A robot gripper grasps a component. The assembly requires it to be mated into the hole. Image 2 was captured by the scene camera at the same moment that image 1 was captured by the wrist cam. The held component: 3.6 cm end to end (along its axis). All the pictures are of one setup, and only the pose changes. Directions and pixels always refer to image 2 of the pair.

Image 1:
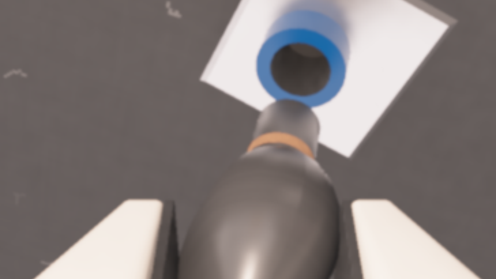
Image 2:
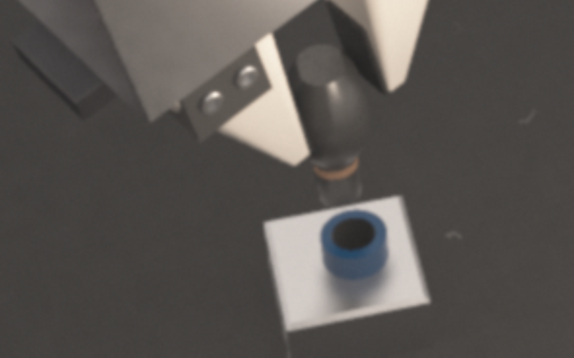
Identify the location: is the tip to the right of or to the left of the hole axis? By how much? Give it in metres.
0.0019 m left
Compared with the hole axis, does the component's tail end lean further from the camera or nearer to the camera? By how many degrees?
1.0 degrees further
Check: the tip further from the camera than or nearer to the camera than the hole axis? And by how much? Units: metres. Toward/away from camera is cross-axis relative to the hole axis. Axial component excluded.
0.0031 m further
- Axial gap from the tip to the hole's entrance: 0.0096 m

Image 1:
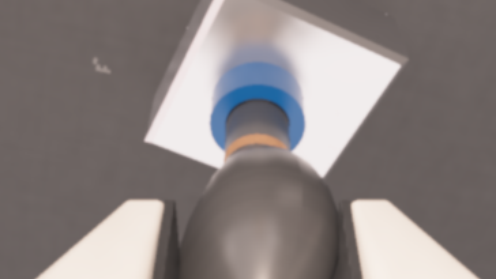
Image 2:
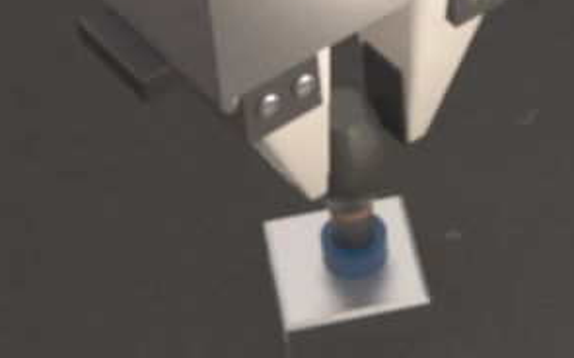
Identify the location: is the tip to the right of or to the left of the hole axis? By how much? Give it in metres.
0.0000 m
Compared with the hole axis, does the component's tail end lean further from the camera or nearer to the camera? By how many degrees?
0.0 degrees
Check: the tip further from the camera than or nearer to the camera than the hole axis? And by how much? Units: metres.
0.0000 m
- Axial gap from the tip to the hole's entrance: 0.0002 m
